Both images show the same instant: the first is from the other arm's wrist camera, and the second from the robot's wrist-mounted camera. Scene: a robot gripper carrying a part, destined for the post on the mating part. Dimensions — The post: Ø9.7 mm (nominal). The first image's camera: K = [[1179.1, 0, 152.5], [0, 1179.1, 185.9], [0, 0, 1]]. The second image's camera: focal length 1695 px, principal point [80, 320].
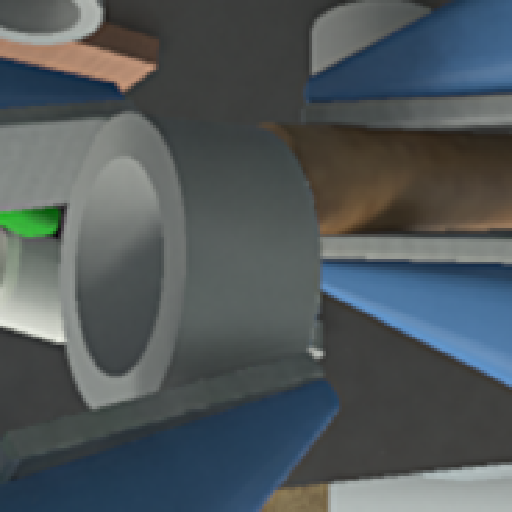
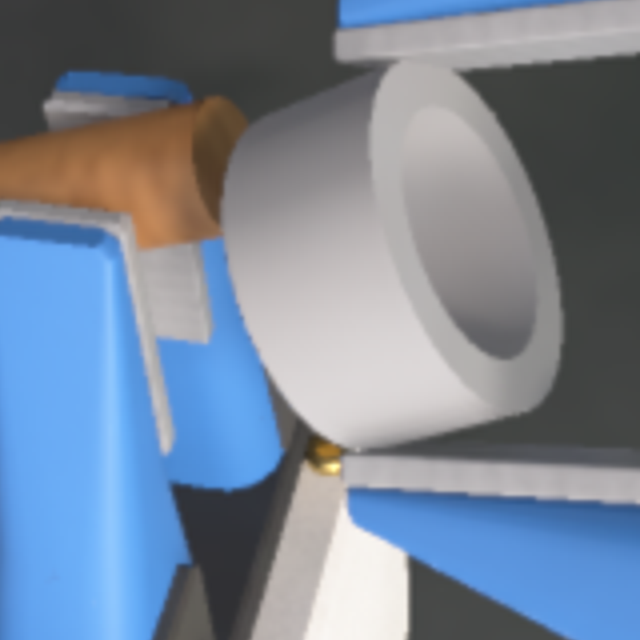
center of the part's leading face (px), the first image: [242, 271]
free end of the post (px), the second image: [228, 166]
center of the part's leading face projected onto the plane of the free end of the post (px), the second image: [232, 294]
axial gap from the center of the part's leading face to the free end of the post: 7.0 mm
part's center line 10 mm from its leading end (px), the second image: [459, 236]
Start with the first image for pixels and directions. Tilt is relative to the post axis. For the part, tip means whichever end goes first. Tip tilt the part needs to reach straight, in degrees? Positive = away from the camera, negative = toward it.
+9°
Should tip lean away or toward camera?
away
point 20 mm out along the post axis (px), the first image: [65, 178]
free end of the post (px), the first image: [266, 179]
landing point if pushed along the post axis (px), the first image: [308, 268]
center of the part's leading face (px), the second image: [325, 281]
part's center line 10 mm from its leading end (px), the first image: [126, 266]
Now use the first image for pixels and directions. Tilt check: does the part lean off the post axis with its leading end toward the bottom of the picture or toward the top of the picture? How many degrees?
4° down
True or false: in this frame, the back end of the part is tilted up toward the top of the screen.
True
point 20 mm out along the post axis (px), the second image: [506, 114]
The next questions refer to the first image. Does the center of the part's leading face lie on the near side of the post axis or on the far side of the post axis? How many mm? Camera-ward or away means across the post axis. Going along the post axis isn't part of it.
4.9 mm to the near side
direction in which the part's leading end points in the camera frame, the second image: [-0.75, 0.27, 0.60]
